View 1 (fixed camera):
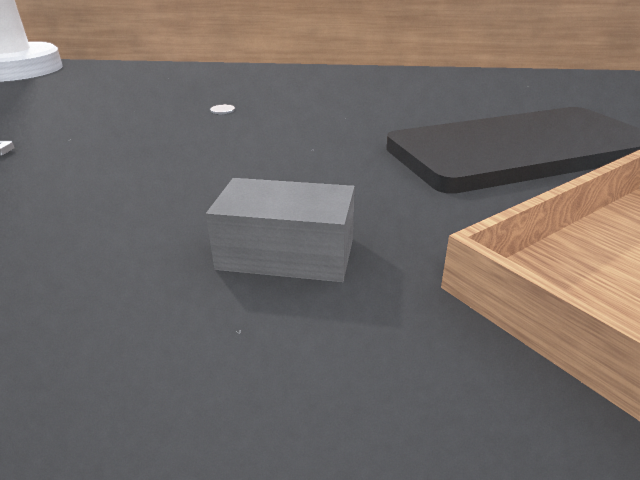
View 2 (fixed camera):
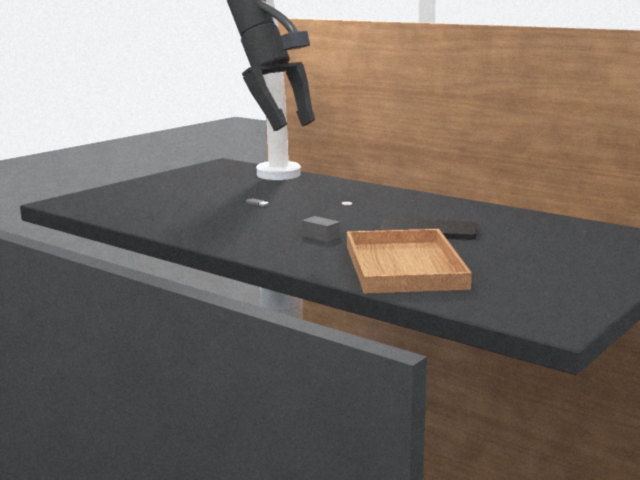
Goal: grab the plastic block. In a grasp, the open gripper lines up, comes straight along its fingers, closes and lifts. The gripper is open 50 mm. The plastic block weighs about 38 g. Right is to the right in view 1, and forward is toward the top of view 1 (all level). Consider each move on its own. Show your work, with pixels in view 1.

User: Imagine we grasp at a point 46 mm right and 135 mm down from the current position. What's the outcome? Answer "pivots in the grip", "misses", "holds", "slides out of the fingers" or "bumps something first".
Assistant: Open fingertips: (256, 197) and (298, 144)
Their height above the table: 37 mm
Way in: clear.
Between the pads: nothing. They close 7 mm short of it.
Answer: misses

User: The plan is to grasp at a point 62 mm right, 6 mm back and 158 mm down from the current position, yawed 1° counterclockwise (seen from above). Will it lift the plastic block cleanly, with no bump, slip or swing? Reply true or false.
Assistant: Open fingertips: (305, 263) and (335, 199)
Their height above the table: 14 mm
Way in: clear.
The fingers overlap it by 20 mm from their tips.
Width at the pads: 33 mm
Once gripped, the pads press on it head-on.
Weight: about 38 g
Center of mass: (285, 227)
The pads can hold that.
Answer: true

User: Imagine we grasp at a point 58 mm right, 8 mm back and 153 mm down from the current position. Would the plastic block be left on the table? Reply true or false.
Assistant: Open fingertips: (294, 254) and (328, 191)
Their height above the table: 19 mm
Way in: clear.
The fingers overlap it by 14 mm from their tips.
Width at the pads: 31 mm
Once gripped, the pads press on it head-on.
Weight: about 38 g
Center of mass: (285, 227)
The pads can hold that.
Answer: false

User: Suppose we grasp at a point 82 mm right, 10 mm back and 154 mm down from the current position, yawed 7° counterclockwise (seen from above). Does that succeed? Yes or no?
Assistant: Open fingertips: (373, 260) and (376, 194)
Their height above the table: 18 mm
Way in: clear.
The fingers overlap it by 15 mm from their tips.
Width at the pads: 31 mm
Once gripped, the pads press on it head-on.
Weight: about 38 g
Center of mass: (285, 227)
The pads can hold that.
Answer: Yes

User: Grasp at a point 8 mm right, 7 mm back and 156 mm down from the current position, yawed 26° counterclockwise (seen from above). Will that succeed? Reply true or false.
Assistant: Open fingertips: (187, 197) and (183, 261)
Their height above the table: 16 mm
Way in: clear.
The fingers overlap it by 1 mm from their tips.
They meet a corner or a slope.
That's too steep for friction to hold.
Answer: false
